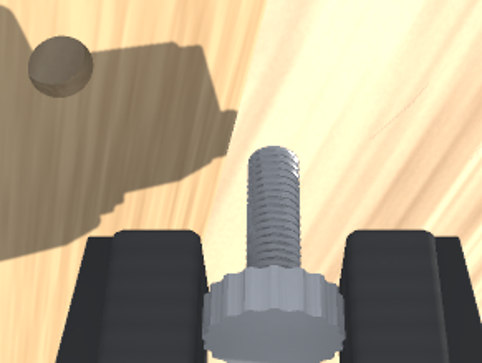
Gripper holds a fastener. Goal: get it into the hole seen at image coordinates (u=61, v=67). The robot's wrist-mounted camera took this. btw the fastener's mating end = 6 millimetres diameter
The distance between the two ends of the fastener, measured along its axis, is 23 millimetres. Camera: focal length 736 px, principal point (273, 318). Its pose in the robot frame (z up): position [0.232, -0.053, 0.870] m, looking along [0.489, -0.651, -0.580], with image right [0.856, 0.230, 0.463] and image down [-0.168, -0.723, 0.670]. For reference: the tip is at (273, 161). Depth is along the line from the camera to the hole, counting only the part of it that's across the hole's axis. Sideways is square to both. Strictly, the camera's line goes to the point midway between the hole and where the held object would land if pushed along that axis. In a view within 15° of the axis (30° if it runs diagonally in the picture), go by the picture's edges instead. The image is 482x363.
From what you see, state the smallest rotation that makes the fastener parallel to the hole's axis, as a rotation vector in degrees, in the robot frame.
[-20, 23, 0]
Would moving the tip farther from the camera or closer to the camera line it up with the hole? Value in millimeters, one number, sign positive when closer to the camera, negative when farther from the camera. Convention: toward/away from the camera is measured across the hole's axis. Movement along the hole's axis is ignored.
22.2
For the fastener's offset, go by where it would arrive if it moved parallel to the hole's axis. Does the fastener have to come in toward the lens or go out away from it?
in
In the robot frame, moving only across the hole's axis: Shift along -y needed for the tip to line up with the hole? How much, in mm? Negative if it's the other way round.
-9.0
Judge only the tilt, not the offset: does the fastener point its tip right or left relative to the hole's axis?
right
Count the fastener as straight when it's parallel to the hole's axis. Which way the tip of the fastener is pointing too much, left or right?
It points too much to the right.
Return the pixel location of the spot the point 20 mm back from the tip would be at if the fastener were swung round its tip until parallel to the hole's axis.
(366, 271)
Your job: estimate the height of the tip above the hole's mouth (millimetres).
4.9 mm
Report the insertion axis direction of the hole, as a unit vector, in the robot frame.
[0.00, 0.00, -1.00]
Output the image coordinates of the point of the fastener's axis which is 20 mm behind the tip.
(273, 315)
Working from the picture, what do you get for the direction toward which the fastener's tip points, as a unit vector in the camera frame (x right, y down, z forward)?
[0.00, -0.88, 0.47]
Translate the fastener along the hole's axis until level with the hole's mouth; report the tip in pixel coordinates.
(254, 139)
